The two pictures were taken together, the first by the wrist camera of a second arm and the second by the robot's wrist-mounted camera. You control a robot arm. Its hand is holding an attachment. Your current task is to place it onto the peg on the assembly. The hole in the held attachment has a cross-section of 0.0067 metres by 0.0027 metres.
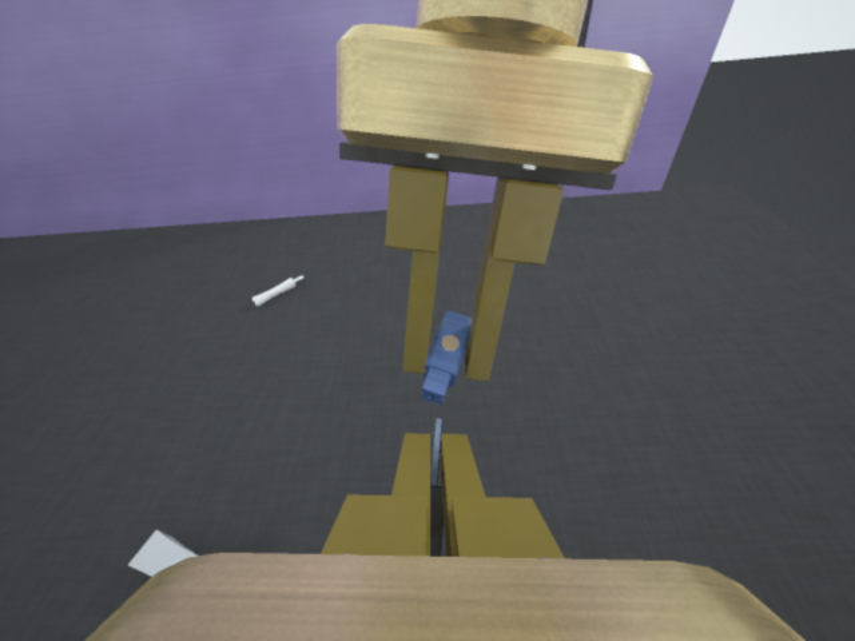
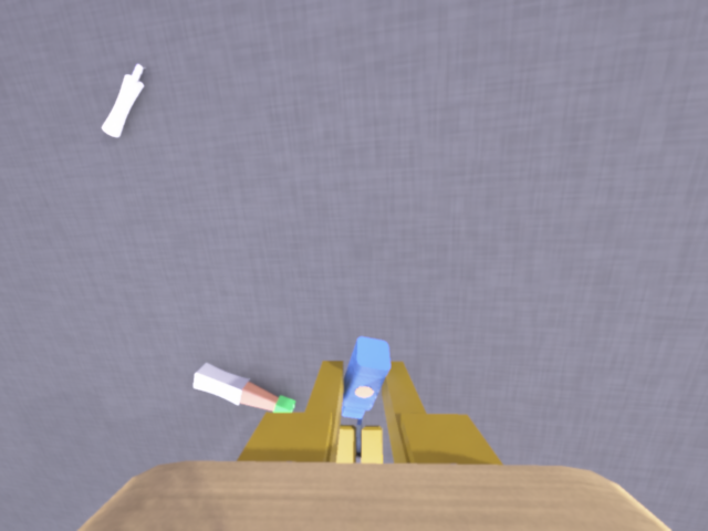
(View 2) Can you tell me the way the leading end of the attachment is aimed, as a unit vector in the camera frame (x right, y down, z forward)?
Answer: [-0.23, 0.81, 0.53]
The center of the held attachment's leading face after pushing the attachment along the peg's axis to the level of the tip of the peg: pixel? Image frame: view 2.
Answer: (352, 417)
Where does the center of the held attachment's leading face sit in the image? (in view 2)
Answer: (352, 404)
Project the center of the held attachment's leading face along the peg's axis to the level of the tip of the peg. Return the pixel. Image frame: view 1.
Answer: (429, 421)
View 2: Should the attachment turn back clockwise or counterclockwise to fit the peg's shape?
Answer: clockwise
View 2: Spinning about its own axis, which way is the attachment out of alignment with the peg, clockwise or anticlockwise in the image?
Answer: It's out anticlockwise.
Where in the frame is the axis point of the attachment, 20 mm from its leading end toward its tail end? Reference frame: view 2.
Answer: (360, 383)
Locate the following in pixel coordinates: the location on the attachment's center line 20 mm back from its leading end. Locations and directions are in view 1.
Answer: (444, 361)
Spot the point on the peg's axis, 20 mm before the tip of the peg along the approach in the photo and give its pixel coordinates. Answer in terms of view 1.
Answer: (442, 381)
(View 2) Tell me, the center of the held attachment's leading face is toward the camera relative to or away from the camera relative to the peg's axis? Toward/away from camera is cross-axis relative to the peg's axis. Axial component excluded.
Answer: Away
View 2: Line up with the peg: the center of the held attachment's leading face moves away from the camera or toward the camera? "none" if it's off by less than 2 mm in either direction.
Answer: none
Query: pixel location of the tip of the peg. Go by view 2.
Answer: (359, 419)
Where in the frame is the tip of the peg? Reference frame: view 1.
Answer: (439, 421)
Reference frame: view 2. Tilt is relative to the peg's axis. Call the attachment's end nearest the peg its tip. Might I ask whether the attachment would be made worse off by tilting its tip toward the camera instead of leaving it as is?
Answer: No
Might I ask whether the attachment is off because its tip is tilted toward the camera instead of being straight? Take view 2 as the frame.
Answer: No
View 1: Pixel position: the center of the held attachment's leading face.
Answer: (432, 397)
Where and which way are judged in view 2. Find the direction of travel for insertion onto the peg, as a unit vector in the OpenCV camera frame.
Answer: [0.00, 0.86, 0.51]
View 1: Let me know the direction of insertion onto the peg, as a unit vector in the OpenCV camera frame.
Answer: [-0.10, 0.82, -0.56]
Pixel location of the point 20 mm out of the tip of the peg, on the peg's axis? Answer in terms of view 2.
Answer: (360, 397)
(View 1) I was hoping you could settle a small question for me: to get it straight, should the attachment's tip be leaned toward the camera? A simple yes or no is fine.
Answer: Yes
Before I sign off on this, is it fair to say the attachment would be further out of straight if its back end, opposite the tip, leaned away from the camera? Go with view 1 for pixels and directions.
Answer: No
